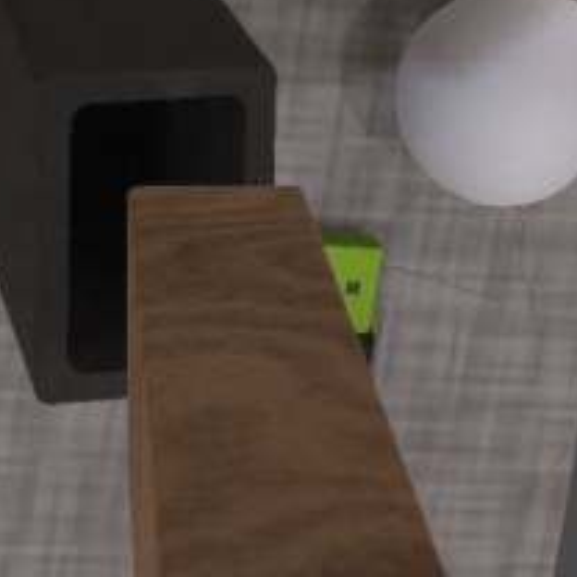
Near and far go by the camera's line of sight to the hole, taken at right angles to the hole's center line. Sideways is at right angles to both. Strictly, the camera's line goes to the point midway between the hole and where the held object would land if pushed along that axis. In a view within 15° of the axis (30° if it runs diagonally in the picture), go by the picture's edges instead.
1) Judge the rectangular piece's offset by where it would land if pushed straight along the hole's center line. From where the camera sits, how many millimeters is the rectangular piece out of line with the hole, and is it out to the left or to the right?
0.8 mm, to the right

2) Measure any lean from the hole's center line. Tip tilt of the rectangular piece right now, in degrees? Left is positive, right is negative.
-6°

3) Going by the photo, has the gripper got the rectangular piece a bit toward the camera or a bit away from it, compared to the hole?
A bit toward the camera, 1.4 mm.

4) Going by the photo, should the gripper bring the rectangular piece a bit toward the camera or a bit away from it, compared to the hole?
A bit away from the camera, 1.4 mm.

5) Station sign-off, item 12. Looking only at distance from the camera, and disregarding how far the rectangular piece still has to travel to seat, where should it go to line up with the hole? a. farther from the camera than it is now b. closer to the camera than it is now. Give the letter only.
a

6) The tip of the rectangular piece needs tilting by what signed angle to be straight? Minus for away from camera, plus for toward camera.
+13°

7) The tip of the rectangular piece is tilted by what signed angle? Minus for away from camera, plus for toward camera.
-13°

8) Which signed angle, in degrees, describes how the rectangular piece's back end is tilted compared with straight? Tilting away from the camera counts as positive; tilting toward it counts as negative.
-13°
